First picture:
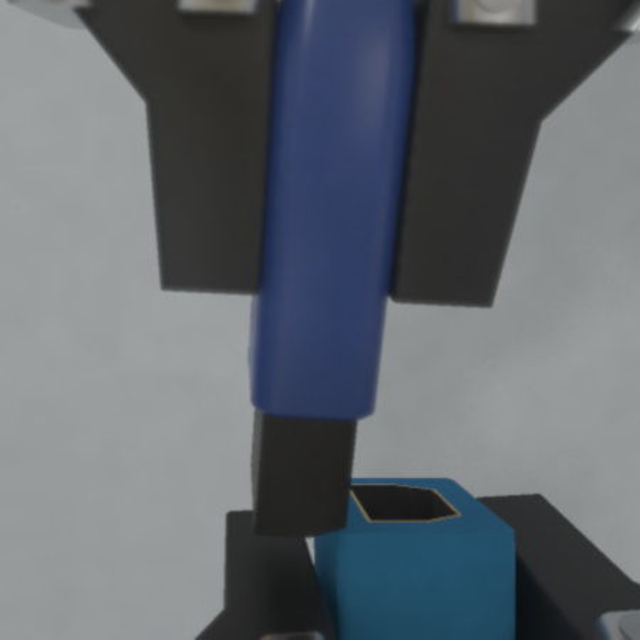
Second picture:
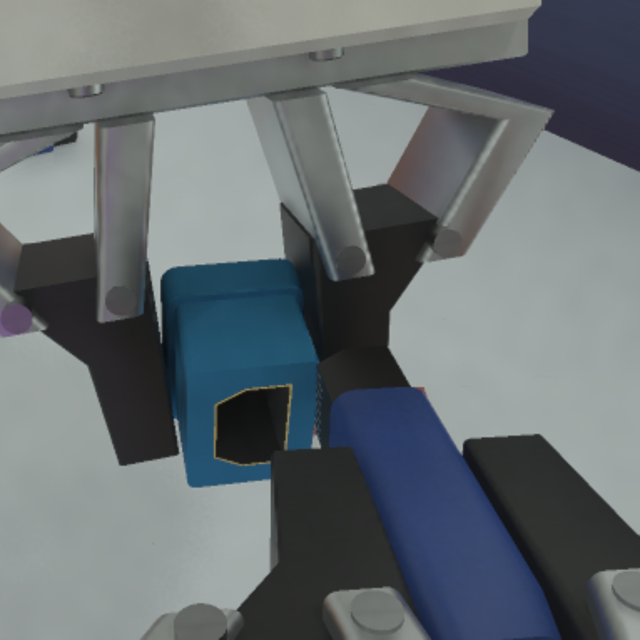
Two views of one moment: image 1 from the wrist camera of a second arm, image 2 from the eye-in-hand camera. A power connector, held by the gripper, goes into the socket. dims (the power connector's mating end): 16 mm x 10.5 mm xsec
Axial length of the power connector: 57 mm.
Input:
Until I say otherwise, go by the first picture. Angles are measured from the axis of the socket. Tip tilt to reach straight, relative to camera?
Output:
14° toward the camera.

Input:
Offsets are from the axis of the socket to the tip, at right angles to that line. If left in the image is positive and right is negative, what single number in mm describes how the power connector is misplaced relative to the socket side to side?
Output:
+13.0 mm

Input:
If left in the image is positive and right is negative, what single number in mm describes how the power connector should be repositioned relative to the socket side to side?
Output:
-13.0 mm

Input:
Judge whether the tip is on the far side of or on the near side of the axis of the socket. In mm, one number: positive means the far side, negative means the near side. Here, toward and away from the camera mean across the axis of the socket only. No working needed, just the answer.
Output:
-9.7
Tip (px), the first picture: (295, 501)
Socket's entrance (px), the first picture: (401, 501)
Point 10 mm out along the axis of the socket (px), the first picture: (400, 425)
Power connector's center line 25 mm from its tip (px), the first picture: (312, 301)
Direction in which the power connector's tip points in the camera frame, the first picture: [-0.05, 0.96, 0.26]
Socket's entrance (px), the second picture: (251, 427)
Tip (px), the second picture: (349, 394)
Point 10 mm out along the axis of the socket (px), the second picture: (264, 478)
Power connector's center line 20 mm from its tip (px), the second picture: (385, 474)
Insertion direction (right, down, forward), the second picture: [-0.15, -0.58, 0.80]
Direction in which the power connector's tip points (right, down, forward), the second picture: [-0.08, -0.36, 0.93]
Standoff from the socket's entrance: 2.2 mm
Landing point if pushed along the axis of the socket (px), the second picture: (346, 384)
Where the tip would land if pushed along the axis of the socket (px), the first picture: (295, 519)
